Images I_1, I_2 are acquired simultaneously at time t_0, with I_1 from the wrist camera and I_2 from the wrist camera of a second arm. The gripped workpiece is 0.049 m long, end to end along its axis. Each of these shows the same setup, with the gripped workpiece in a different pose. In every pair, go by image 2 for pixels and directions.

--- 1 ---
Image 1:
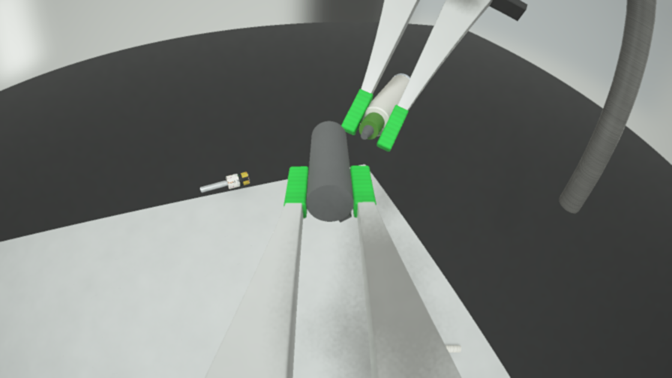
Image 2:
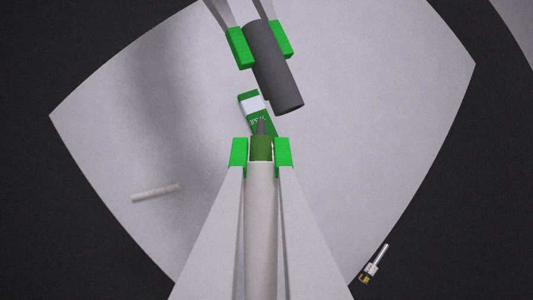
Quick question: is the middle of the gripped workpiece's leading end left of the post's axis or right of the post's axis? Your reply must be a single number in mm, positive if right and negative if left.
14.2
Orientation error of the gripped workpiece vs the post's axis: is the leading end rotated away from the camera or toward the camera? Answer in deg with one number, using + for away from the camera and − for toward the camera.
5
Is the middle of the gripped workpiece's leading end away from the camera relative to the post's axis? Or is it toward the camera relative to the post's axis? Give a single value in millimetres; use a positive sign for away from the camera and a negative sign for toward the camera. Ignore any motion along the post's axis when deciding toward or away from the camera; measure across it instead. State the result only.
5.8
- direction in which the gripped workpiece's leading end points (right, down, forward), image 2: [0.37, 0.93, -0.01]

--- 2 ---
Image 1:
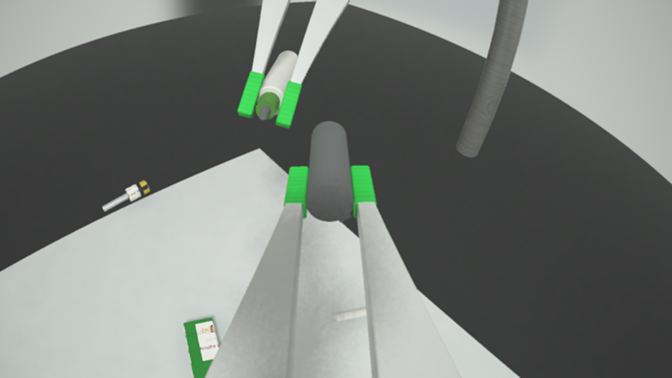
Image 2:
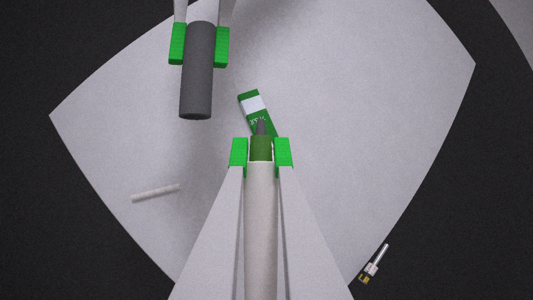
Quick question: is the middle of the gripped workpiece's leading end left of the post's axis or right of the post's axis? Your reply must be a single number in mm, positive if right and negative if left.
-31.6
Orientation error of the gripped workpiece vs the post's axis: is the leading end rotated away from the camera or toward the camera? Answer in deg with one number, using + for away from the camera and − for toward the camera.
0
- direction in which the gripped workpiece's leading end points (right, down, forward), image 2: [0.00, 1.00, -0.07]

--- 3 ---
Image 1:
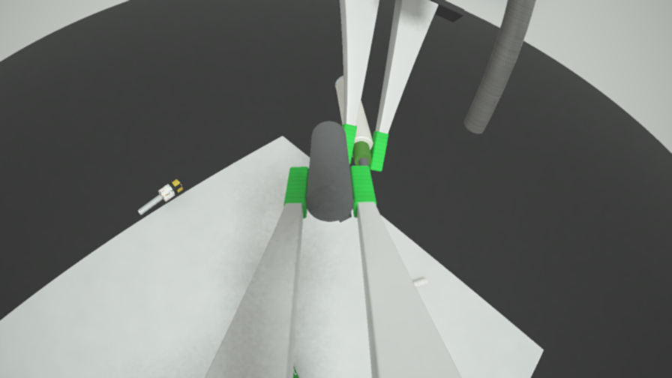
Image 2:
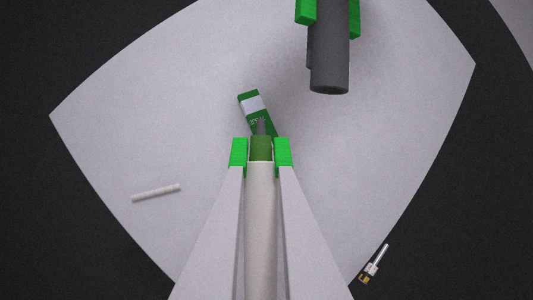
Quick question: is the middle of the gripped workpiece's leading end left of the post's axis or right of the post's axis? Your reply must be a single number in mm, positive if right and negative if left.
30.1
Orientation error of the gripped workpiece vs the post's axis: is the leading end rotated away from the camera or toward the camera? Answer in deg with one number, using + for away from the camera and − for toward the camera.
6
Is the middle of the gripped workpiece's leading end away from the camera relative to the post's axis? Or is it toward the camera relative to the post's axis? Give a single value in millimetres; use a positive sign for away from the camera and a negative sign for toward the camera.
-17.6
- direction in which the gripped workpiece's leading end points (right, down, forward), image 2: [-0.09, 1.00, 0.04]

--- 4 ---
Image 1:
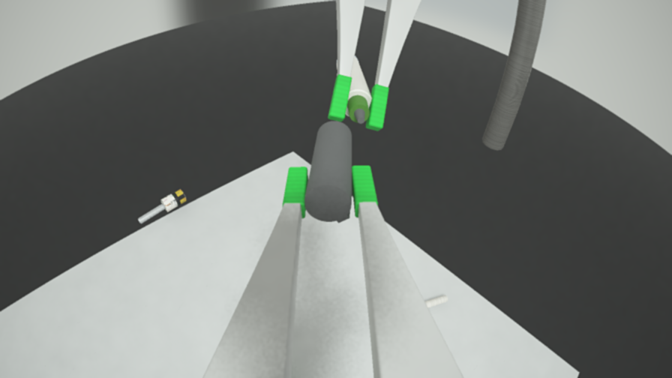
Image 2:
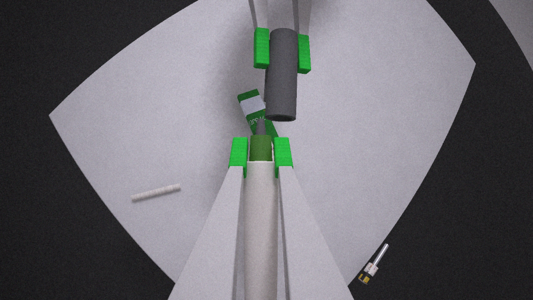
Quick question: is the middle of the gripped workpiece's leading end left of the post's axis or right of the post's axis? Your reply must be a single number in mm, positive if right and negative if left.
9.6
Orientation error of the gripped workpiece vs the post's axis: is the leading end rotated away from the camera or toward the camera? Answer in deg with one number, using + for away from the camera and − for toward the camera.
-1
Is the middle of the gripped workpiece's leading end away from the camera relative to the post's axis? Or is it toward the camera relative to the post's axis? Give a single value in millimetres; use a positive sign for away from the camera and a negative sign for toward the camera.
10.3
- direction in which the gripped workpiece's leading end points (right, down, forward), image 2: [-0.06, 0.99, -0.09]

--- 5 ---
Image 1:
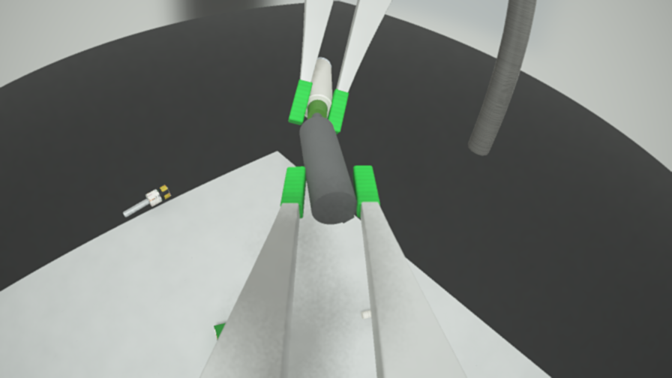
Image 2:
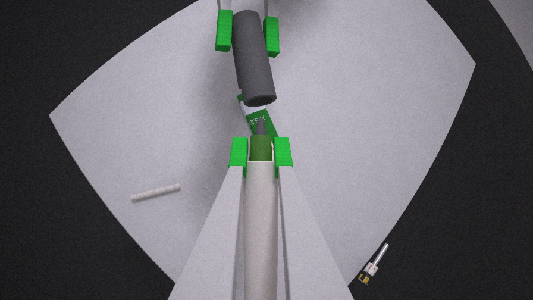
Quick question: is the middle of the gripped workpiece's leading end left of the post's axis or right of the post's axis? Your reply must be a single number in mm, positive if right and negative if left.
-0.2
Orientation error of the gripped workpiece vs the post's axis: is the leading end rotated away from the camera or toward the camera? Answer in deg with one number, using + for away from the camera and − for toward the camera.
-4
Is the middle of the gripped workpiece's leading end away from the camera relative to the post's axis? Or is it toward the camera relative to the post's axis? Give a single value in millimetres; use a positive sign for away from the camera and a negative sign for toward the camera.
-0.5
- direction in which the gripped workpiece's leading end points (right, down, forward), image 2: [0.17, 0.98, -0.13]
